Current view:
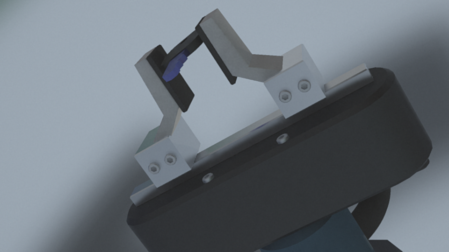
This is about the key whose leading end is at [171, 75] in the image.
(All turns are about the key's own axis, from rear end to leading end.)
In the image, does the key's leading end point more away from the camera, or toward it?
toward
